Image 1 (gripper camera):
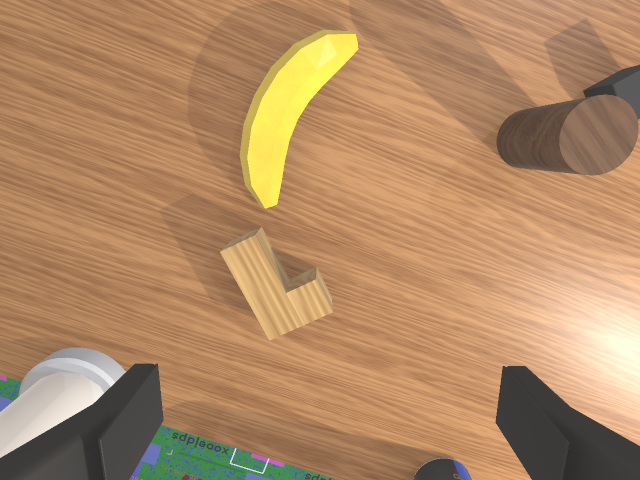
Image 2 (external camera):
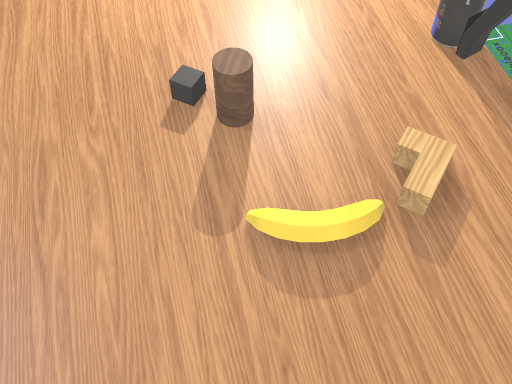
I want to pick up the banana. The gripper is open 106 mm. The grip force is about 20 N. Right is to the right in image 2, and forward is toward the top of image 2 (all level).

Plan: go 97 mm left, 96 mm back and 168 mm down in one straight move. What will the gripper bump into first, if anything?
Nothing
